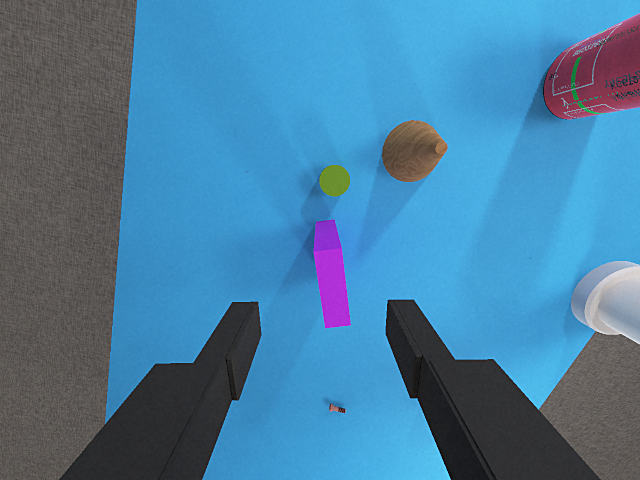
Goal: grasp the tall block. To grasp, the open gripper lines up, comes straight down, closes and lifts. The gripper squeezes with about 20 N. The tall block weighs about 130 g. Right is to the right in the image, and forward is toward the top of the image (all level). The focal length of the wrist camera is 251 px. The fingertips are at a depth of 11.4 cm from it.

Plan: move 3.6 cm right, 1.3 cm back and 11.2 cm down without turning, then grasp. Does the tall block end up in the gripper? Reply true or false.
false

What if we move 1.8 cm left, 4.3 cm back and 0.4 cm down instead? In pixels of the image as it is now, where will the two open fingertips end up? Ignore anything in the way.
(233, 385) and (343, 383)

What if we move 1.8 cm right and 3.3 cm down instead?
(304, 285) and (403, 283)
